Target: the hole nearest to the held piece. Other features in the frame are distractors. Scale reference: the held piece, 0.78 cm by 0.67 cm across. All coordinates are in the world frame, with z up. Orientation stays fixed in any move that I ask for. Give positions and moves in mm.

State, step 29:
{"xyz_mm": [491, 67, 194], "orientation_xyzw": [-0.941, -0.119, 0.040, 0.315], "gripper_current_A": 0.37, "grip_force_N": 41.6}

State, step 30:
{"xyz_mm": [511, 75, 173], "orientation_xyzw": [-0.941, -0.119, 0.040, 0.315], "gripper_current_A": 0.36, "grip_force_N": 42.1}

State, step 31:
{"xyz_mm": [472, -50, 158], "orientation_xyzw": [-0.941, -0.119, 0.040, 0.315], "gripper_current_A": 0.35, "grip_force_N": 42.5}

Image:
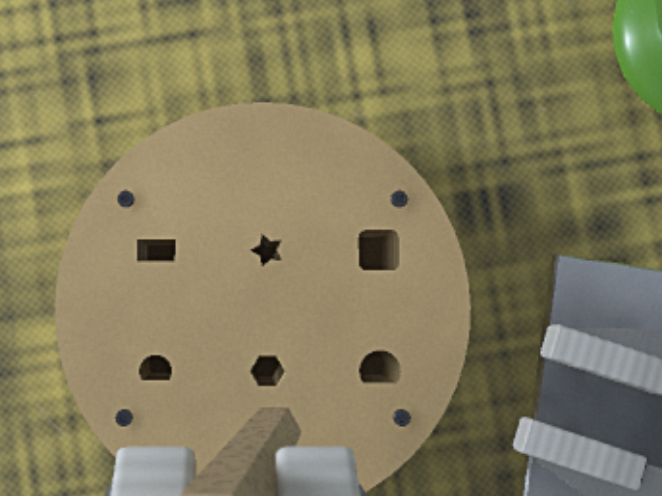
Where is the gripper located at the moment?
[472, -50, 158]
